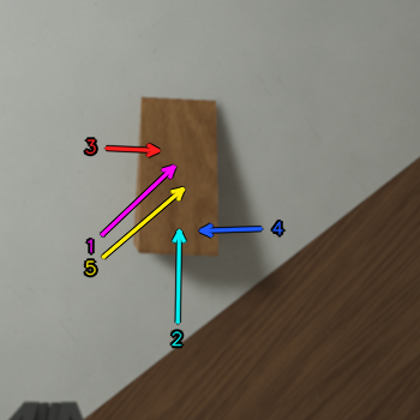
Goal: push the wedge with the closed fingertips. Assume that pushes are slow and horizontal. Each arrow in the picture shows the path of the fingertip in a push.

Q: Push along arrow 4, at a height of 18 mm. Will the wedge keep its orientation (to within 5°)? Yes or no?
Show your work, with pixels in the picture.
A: The push goes from (260, 228) to (201, 230).
In the picture, it goes mostly left.
The center of mass is at (174, 195).
The push's line passes below the center of mass.
Pushing left, below the center of mass, turns it clockwise.
Answer: No
